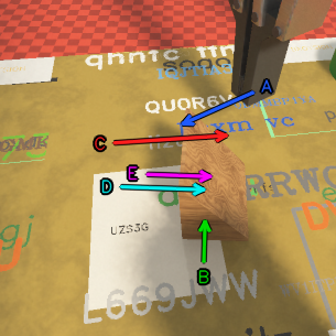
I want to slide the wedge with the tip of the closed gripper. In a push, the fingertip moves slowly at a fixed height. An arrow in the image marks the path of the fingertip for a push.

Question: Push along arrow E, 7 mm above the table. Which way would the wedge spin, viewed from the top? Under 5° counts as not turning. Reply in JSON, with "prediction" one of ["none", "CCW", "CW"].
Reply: {"prediction": "CW"}
